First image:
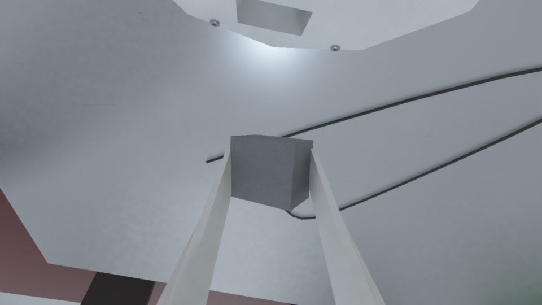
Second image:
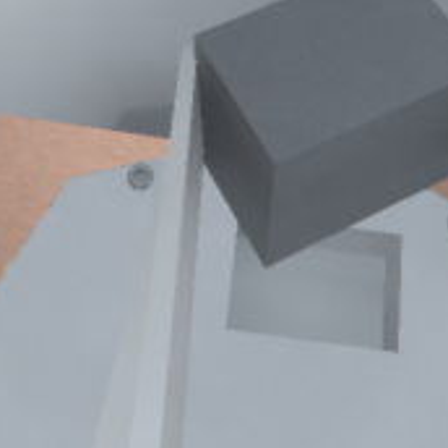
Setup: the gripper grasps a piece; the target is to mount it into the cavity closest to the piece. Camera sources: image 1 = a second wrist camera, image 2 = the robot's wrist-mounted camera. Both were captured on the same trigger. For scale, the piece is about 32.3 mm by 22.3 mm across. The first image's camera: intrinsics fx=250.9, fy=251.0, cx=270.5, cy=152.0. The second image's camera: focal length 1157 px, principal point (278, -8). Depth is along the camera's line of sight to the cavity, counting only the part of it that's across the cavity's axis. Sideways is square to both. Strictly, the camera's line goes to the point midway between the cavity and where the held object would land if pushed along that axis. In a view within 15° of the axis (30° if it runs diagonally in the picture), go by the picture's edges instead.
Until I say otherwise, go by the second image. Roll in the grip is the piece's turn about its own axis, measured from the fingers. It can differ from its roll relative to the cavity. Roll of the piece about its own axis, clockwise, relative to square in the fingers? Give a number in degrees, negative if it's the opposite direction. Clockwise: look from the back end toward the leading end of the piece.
-29
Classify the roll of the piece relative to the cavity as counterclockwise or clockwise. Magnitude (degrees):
33° counterclockwise
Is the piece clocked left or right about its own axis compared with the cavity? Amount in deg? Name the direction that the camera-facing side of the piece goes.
33° right
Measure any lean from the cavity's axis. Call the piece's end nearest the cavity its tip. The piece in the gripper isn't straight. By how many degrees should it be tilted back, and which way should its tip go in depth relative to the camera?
4°, tip away from the camera
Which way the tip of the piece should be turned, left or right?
It should be turned to the left.
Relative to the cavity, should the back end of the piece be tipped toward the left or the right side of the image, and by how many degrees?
Toward the right side, 9 degrees
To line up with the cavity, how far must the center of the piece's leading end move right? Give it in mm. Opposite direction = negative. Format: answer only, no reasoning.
8.6
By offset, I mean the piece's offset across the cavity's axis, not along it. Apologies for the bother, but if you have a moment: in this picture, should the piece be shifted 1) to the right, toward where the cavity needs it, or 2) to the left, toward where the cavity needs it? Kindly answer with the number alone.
1
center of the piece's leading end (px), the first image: (272, 138)
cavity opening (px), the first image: (272, 17)
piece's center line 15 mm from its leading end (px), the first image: (271, 169)
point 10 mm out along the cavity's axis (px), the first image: (268, 39)
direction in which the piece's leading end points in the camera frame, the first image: [0.06, -0.99, -0.14]
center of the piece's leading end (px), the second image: (322, 162)
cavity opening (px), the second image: (316, 280)
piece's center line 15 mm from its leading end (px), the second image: (331, 107)
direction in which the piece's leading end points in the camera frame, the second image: [-0.05, 0.63, 0.77]
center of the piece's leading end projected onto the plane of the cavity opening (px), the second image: (269, 274)
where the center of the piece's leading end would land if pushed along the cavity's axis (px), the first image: (291, 22)
